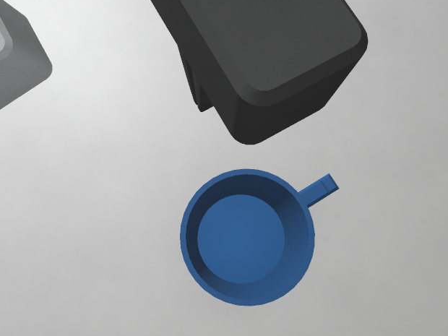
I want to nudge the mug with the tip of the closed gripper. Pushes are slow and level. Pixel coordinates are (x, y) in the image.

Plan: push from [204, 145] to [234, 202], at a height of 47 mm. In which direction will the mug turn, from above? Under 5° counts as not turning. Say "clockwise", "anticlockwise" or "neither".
neither

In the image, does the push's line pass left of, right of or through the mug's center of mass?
Through it

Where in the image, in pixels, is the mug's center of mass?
[250, 232]

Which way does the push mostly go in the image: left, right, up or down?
down
